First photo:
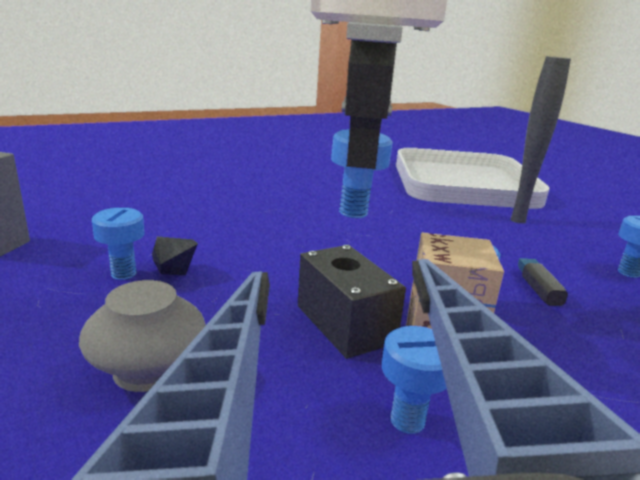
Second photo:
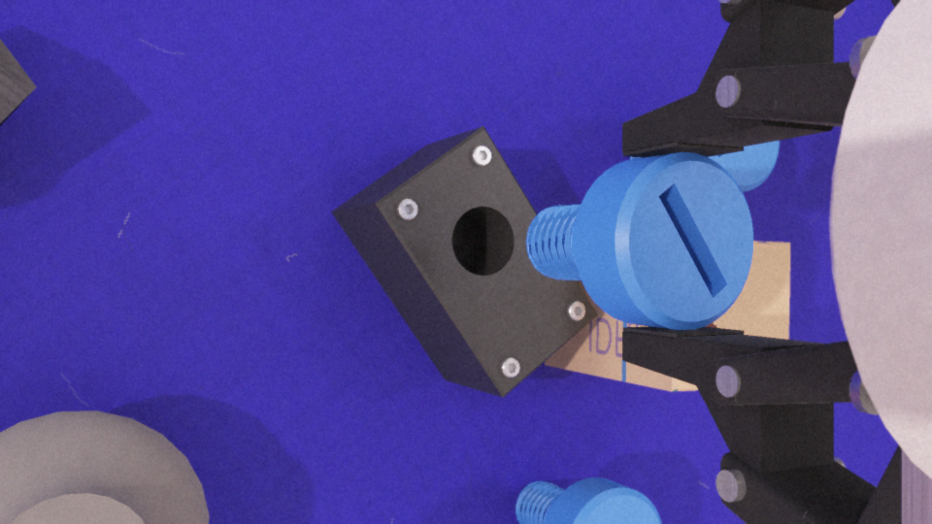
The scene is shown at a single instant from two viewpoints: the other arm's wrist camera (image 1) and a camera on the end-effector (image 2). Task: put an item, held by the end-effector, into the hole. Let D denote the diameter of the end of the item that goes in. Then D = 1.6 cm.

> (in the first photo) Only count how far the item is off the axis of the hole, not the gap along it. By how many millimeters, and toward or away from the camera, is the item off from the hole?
1.1 mm toward the camera.

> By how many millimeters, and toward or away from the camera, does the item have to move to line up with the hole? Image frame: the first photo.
1.1 mm away from the camera.

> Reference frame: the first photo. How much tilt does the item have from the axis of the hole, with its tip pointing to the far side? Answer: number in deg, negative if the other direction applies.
1.2

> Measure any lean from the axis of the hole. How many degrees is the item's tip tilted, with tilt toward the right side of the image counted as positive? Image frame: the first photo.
-1.6°

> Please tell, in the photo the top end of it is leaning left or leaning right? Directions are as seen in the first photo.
right
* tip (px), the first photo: (353, 213)
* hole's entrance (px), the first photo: (345, 263)
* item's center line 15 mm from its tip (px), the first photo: (356, 187)
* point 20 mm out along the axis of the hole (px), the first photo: (348, 232)
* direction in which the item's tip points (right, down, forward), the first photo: [-0.09, 0.90, 0.43]
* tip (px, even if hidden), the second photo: (556, 242)
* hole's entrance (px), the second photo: (483, 241)
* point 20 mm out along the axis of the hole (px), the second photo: (523, 238)
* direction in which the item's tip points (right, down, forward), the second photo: [-0.45, -0.02, 0.89]
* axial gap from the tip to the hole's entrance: 32.1 mm
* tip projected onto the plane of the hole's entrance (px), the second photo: (488, 245)
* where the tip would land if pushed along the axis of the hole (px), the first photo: (348, 265)

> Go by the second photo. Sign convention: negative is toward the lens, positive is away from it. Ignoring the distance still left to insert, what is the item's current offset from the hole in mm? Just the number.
1.4

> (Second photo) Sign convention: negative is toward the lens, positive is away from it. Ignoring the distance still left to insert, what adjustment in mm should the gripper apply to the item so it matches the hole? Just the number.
-1.4

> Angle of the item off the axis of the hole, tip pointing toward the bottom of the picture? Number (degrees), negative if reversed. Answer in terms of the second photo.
-1.2
